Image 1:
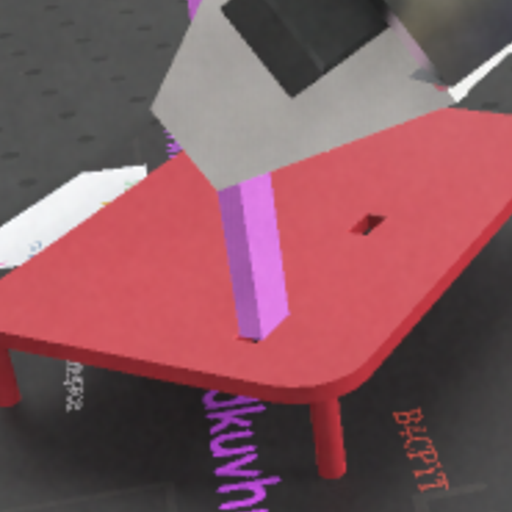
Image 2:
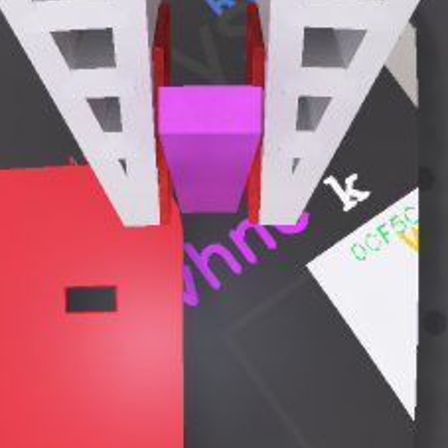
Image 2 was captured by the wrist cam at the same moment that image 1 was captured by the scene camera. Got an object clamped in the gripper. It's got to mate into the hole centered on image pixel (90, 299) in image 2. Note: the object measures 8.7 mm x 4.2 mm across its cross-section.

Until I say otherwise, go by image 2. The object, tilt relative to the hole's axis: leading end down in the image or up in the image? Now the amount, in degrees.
0°
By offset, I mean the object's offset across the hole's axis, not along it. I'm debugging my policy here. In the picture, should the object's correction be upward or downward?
Downward
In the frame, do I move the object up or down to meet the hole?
down
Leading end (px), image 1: (264, 325)
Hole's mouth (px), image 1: (257, 328)
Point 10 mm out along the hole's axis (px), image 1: (250, 280)
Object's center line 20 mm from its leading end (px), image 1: (248, 214)
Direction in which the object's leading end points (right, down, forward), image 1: [0.04, 0.84, 0.54]
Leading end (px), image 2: (208, 199)
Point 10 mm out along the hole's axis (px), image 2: (82, 299)
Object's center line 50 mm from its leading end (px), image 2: (209, 140)
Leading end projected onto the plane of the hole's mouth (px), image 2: (208, 209)
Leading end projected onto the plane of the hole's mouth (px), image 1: (276, 403)
